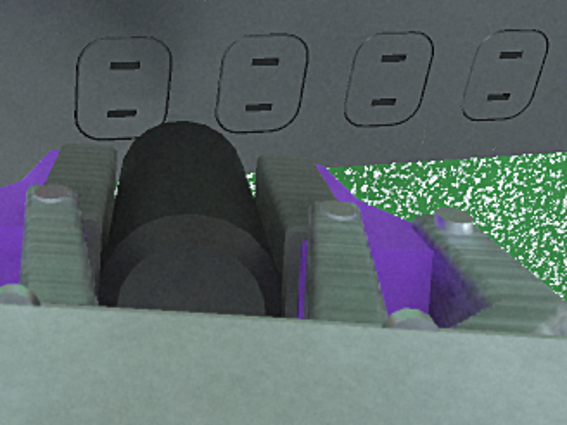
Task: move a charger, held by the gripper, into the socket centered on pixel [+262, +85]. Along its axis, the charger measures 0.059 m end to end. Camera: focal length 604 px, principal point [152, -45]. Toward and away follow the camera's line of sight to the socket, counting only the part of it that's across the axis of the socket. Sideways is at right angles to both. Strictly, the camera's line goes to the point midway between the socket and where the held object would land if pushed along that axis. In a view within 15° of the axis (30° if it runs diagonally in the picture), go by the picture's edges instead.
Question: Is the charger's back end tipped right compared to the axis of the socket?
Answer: No

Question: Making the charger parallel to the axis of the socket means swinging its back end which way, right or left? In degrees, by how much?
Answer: Right, 3°

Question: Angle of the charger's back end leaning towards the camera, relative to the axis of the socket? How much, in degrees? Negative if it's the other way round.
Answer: +21

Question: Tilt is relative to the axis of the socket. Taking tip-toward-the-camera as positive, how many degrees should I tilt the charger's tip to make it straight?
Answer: 21 degrees
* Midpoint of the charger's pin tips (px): [179, 145]
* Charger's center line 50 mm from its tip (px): [188, 276]
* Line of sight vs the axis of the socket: 38°
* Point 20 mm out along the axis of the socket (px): [295, 135]
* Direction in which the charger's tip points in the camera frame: [0.02, -0.05, 1.00]
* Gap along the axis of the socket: 12 mm
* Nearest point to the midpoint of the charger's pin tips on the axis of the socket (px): [280, 113]
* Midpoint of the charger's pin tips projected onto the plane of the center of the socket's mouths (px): [168, 114]
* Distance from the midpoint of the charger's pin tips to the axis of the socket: 24 mm
